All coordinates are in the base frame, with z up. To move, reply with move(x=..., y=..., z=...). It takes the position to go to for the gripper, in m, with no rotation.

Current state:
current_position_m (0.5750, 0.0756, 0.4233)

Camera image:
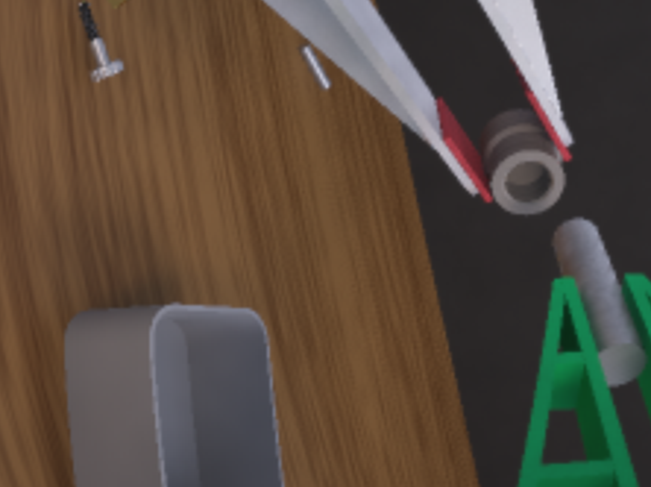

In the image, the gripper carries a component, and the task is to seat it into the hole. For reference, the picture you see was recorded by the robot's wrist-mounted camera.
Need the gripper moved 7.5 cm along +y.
move(x=0.5750, y=0.1506, z=0.4233)
